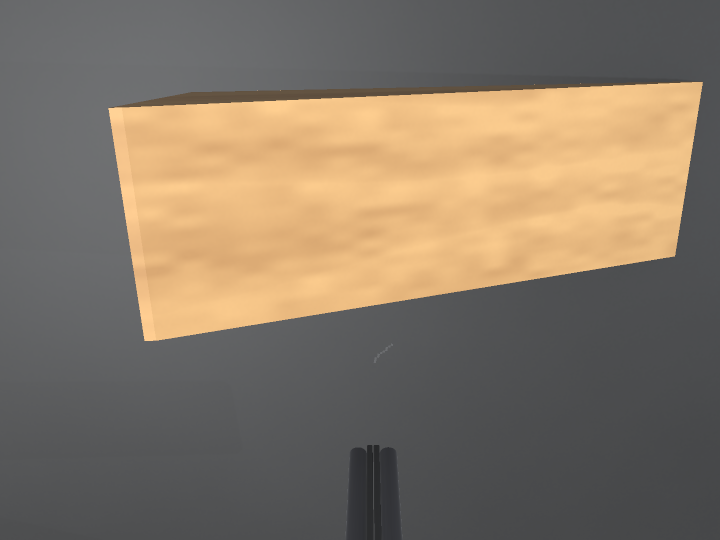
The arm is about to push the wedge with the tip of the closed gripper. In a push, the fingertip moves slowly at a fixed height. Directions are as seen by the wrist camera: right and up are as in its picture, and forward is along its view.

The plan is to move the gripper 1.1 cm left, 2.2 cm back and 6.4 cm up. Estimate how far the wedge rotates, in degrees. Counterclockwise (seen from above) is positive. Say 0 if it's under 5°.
-22
